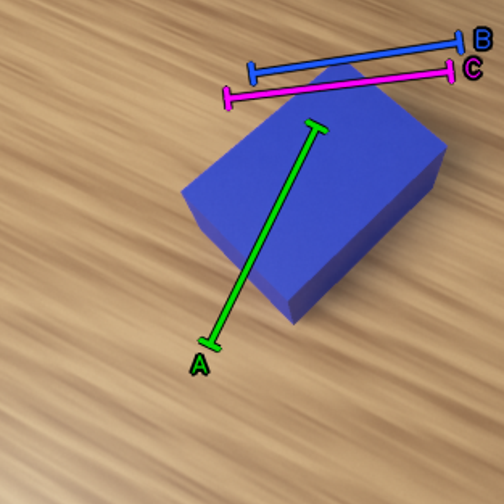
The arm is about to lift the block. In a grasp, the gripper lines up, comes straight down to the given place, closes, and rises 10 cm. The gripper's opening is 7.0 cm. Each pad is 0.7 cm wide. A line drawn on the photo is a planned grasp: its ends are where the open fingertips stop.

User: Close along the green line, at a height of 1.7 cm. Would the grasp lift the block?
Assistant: No
